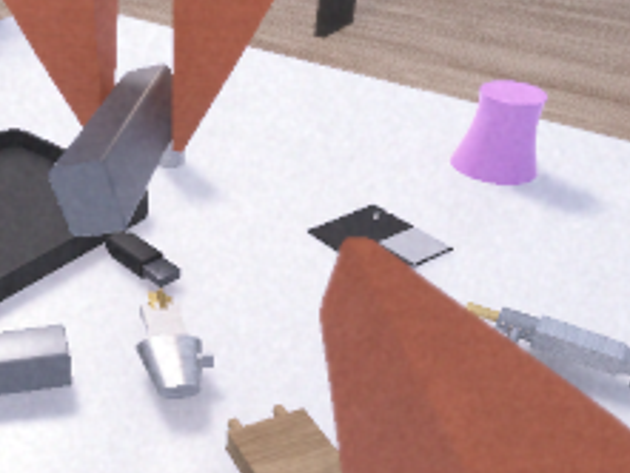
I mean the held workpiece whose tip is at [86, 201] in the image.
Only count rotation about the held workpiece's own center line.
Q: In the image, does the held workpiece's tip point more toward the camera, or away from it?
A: toward

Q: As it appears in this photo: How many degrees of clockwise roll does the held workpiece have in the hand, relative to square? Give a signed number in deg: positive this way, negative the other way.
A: -18
